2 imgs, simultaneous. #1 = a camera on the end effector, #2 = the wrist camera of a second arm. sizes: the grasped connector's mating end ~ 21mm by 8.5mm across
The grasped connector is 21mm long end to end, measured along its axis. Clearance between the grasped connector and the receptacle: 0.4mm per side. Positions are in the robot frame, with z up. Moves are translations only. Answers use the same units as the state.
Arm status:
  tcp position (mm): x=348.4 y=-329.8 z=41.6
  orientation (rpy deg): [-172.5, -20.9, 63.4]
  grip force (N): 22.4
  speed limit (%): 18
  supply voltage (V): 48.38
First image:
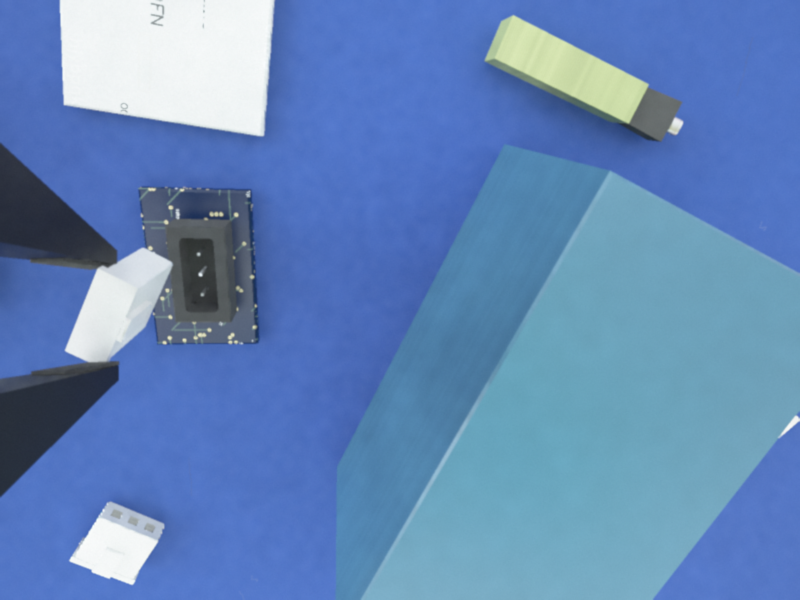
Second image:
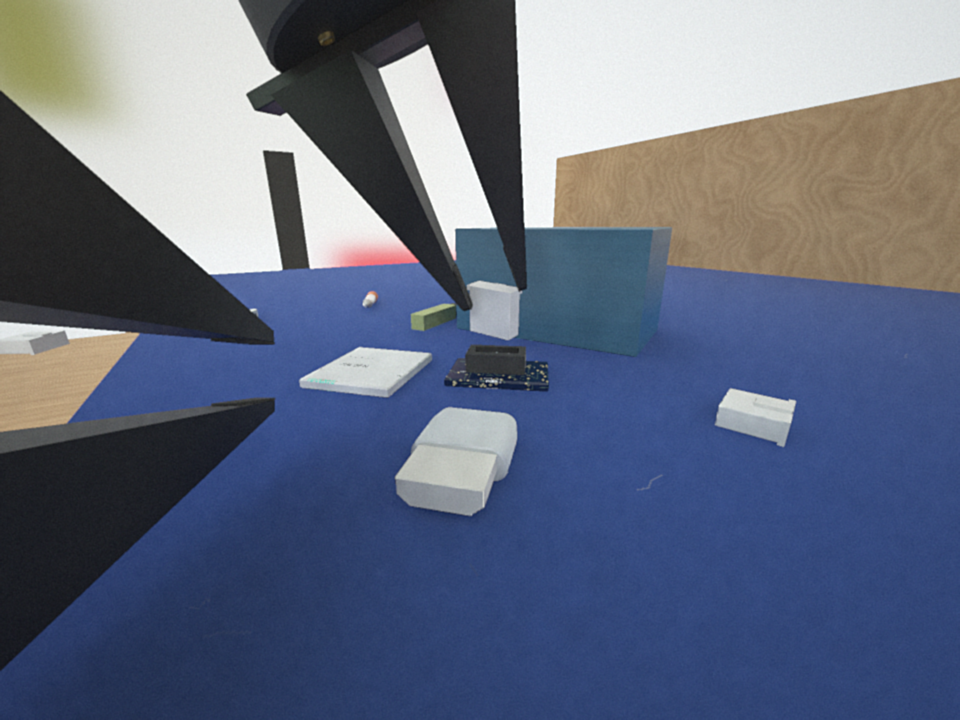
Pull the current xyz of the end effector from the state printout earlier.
x=348.4 y=-329.8 z=41.6
